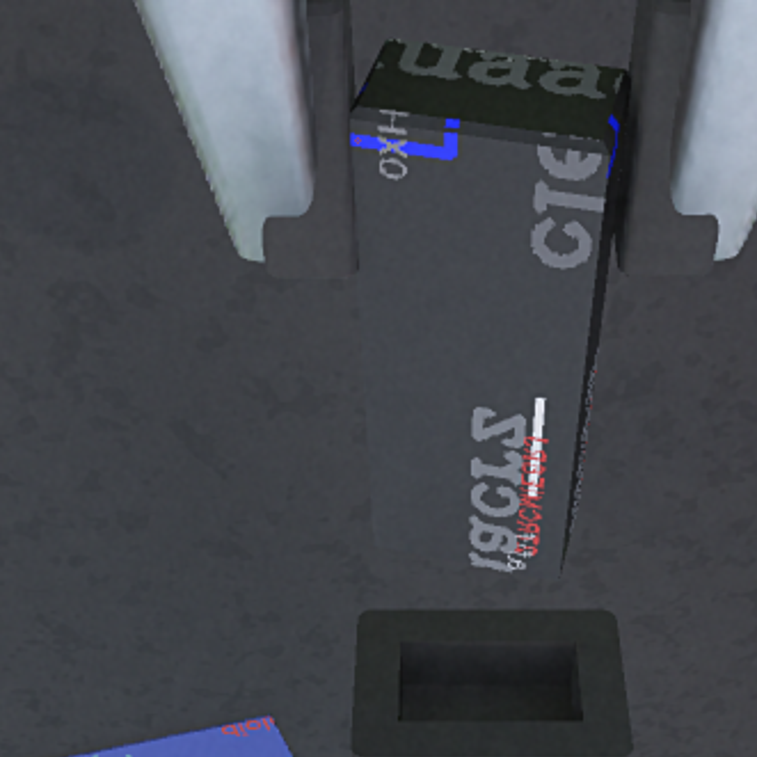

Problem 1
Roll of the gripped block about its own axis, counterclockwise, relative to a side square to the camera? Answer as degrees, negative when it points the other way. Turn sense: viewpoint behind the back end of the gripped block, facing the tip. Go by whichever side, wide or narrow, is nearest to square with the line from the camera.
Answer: -11
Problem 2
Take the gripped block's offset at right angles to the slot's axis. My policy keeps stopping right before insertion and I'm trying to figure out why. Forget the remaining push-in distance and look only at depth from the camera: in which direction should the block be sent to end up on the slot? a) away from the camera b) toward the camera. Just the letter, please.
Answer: b
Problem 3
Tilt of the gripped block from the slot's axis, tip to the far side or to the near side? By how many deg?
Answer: Far side, 7 degrees
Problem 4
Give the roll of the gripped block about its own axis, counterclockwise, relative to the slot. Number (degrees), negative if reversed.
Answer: -14
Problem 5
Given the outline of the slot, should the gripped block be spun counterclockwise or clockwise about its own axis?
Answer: Counterclockwise
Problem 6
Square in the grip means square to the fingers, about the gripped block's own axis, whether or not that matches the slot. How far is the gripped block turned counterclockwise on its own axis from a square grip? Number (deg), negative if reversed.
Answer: -14
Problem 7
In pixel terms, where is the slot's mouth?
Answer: (489, 680)
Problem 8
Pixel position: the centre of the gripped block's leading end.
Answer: (477, 529)
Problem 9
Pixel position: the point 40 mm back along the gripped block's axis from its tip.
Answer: (490, 136)
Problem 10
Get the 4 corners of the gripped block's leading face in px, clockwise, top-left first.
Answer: (405, 481), (570, 511), (553, 579), (382, 546)
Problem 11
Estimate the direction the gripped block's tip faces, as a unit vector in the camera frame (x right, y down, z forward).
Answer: [0.00, 0.58, 0.82]
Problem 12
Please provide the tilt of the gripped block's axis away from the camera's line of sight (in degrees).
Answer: 41 degrees
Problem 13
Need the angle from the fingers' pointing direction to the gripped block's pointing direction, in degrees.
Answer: 0 degrees
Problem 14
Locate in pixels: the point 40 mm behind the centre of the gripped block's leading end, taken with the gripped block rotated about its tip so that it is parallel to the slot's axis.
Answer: (491, 101)
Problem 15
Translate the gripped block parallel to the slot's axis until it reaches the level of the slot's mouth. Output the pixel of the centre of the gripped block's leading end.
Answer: (472, 667)
